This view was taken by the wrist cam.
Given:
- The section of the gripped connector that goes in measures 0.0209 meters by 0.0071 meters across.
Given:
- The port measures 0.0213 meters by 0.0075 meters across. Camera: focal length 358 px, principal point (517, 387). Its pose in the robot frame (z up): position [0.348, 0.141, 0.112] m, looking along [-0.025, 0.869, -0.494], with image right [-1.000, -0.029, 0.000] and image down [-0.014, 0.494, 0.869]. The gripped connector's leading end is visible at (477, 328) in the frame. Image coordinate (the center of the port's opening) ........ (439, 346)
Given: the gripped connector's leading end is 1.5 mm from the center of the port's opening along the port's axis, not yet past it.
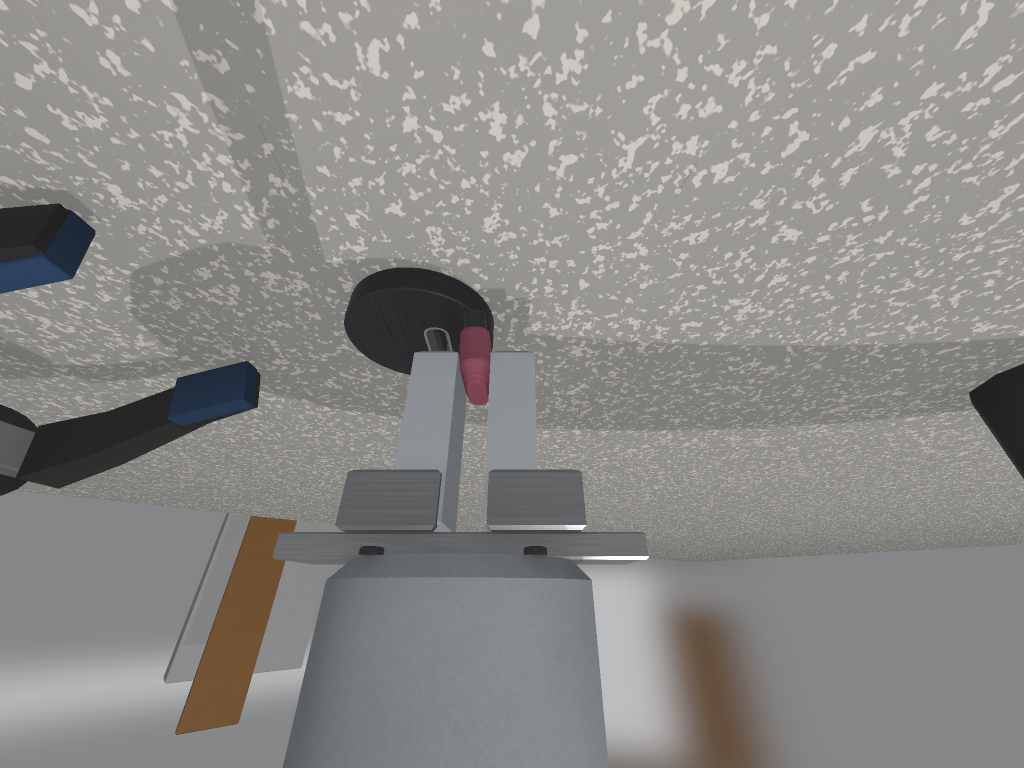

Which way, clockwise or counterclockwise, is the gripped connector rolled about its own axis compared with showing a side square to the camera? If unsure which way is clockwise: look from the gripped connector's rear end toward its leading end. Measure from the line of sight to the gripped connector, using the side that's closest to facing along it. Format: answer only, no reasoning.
Counterclockwise
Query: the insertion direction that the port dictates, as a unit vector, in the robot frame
[0.00, 0.00, -1.00]
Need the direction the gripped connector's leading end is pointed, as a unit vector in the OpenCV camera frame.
[-0.06, -0.87, 0.49]
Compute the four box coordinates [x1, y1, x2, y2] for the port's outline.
[426, 329, 451, 361]
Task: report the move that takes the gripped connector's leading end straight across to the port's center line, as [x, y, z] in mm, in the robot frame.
[15.5, 13.4, 0.0]
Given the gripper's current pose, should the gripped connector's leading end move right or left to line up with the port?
Left
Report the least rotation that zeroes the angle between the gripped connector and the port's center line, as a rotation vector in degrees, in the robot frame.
[0, 4, 0]
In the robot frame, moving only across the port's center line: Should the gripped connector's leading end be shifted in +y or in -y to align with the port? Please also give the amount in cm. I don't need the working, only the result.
+y, 1.3 cm
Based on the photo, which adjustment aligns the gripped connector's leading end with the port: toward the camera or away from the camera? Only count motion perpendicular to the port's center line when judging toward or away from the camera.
Away
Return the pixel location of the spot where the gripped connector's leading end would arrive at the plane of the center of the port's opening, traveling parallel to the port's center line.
(477, 325)
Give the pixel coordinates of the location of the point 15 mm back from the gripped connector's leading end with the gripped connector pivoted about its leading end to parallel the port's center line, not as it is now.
(474, 363)
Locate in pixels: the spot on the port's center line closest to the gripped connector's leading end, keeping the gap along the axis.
(439, 349)
